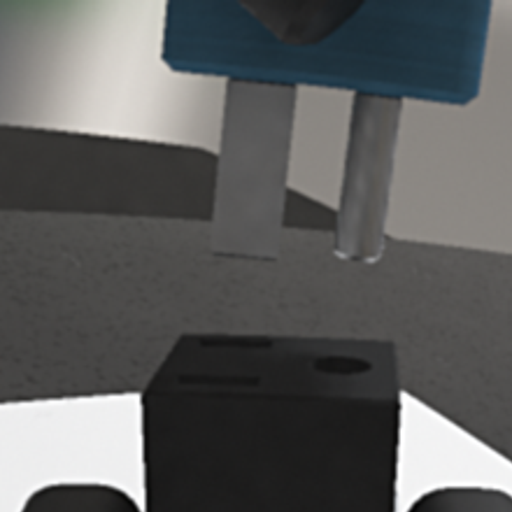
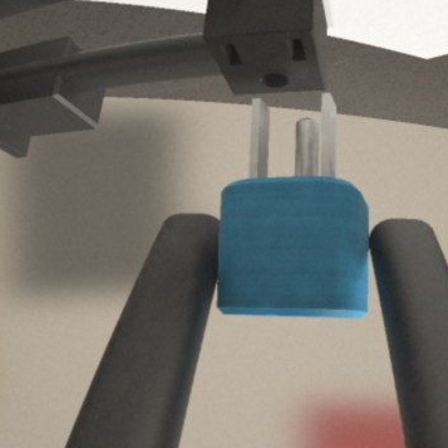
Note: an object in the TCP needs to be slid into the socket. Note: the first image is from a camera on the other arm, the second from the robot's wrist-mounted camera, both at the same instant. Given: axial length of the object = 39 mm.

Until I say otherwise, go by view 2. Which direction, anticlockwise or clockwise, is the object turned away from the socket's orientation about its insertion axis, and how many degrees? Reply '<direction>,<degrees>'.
anticlockwise,4
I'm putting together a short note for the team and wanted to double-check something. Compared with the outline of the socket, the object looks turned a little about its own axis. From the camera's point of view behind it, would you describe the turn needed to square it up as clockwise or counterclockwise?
Clockwise
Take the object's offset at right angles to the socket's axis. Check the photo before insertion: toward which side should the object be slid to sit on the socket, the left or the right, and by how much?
The left, 6.7 mm
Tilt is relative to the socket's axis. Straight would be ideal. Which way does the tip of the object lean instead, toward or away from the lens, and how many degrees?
Toward the lens, 5°
